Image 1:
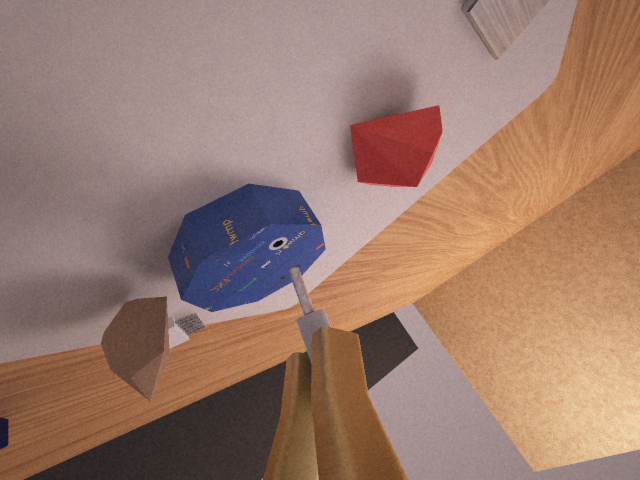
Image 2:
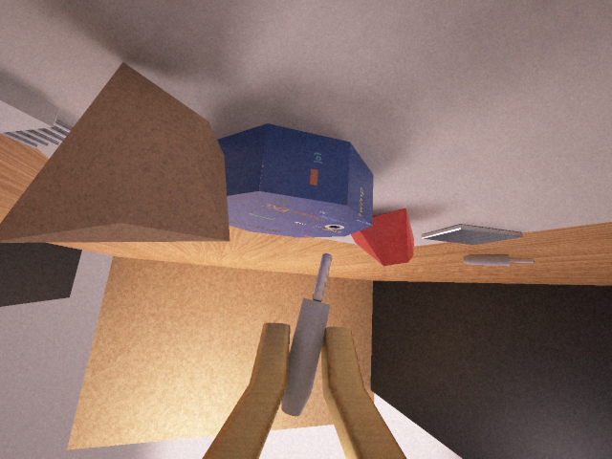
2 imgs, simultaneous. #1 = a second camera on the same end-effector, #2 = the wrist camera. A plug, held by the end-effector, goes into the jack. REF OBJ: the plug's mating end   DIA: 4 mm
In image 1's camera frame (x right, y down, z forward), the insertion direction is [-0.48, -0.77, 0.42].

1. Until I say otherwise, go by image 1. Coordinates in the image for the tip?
(292, 268)

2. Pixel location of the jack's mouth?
(278, 243)

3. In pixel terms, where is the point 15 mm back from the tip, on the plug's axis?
(307, 306)

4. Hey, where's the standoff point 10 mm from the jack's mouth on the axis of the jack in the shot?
(289, 265)

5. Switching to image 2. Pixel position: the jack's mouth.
(334, 226)

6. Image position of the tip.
(327, 254)

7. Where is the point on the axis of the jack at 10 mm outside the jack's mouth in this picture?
(333, 252)

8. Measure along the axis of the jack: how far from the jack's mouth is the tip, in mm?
10.7 mm

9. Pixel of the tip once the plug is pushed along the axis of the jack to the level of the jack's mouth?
(329, 227)

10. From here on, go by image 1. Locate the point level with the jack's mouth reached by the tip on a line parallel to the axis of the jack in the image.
(280, 245)

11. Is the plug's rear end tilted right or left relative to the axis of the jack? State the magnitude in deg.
8° left

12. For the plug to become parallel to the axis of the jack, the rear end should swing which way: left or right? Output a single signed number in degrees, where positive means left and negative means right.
-8

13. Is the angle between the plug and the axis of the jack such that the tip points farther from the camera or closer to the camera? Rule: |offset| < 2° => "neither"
closer

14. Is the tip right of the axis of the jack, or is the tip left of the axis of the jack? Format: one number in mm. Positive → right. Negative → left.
0.5

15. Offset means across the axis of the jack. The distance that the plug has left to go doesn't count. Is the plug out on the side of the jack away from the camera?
Yes

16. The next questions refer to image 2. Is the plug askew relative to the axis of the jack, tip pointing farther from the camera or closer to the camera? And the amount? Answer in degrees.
4° farther

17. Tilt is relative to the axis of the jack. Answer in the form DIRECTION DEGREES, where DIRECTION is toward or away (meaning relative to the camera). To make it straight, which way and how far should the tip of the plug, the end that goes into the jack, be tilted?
toward 4
